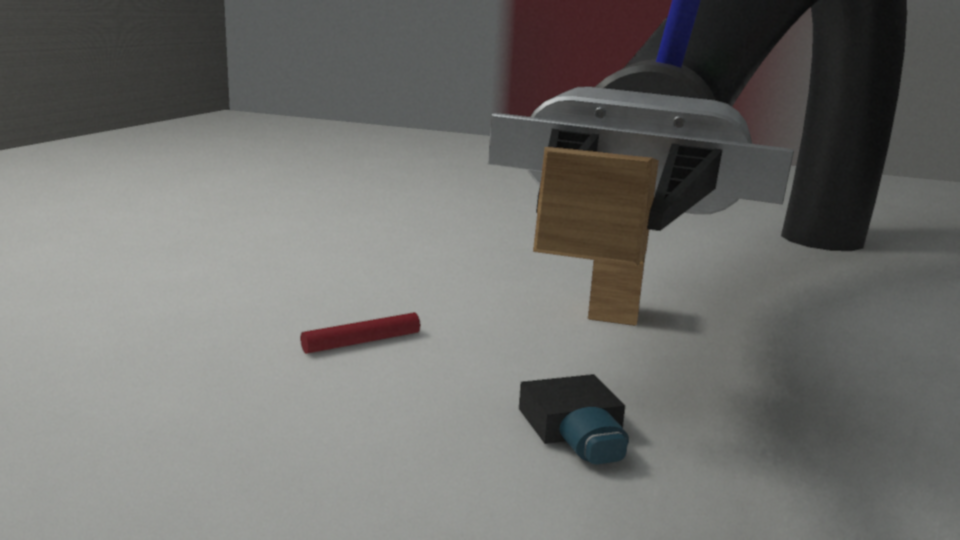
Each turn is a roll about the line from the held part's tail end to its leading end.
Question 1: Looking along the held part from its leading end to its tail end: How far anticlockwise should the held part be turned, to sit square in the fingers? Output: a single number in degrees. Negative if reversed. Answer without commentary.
-2
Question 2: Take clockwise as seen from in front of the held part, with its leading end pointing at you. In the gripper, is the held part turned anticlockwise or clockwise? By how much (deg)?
2 degrees anticlockwise
